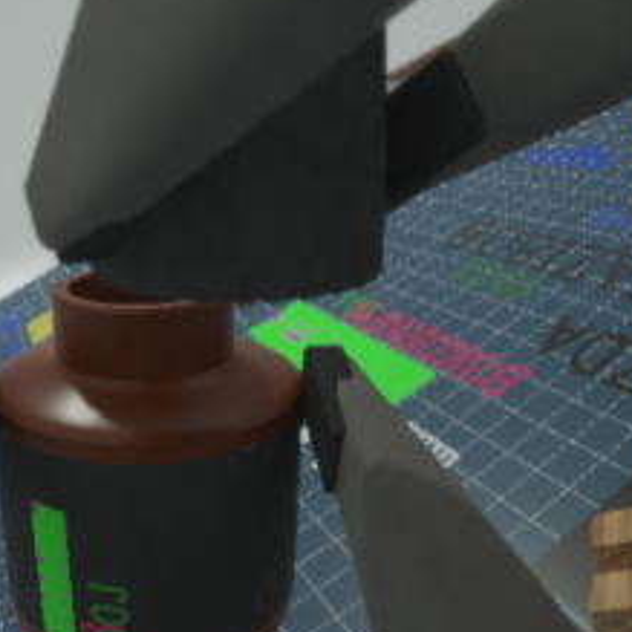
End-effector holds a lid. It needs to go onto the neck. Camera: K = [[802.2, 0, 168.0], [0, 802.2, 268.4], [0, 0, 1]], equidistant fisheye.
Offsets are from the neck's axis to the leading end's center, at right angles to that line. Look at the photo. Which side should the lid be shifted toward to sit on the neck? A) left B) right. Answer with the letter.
A
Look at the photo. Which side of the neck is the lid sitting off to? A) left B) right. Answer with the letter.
B
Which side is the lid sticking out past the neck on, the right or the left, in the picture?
right
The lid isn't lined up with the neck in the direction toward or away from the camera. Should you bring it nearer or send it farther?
Farther
